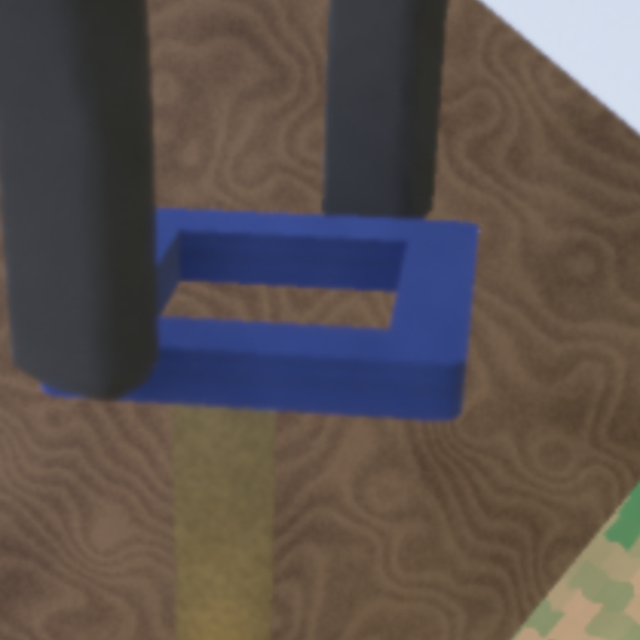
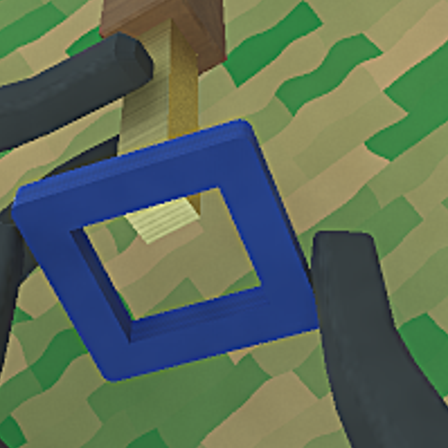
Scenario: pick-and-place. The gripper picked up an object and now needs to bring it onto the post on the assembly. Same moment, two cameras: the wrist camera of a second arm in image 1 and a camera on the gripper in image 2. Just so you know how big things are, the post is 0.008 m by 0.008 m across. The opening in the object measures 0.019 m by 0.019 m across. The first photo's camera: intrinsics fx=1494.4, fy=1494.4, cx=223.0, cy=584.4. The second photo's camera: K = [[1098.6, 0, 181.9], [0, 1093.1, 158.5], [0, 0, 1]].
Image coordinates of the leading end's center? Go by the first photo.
(274, 329)
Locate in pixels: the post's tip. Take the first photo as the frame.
(222, 368)
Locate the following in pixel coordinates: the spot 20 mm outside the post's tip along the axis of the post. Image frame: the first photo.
(222, 112)
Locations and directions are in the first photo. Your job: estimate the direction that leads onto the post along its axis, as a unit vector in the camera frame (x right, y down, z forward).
[0.00, 0.87, 0.50]
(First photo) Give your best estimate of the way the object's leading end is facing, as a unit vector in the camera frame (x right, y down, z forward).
[0.01, 0.85, 0.53]
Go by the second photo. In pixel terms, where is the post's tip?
(156, 209)
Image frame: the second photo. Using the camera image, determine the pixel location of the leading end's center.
(173, 247)
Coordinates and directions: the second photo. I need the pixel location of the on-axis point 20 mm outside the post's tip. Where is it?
(152, 311)
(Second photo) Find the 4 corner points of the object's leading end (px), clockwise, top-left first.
(12, 187), (247, 114), (324, 303), (109, 360)
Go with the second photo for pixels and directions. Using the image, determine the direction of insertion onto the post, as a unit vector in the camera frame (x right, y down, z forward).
[0.00, -0.53, 0.85]
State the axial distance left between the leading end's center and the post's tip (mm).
3.3
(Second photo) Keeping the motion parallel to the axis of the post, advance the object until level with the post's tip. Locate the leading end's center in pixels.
(173, 231)
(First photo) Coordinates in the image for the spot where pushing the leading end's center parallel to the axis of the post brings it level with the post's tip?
(274, 368)
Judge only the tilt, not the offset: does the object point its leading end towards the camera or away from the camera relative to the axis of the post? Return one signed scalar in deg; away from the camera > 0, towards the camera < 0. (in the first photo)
2
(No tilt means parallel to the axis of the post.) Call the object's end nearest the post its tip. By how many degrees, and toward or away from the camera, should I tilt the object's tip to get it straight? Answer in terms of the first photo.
2 degrees, toward the camera.
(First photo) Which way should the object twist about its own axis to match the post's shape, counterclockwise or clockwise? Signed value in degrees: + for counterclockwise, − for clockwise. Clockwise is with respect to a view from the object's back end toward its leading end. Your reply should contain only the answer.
11
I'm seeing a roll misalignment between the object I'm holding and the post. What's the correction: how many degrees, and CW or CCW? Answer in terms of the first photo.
11° CCW
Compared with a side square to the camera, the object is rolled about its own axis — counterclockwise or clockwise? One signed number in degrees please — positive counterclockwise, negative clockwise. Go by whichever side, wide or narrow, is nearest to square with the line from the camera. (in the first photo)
-8
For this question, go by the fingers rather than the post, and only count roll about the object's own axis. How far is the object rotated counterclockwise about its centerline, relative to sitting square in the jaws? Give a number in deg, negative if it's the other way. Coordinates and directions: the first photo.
22
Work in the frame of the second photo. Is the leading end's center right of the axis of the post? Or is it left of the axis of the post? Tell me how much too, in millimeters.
2.2 mm right
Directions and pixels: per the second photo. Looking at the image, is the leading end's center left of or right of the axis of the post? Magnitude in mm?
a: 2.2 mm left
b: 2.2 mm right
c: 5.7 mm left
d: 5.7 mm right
b
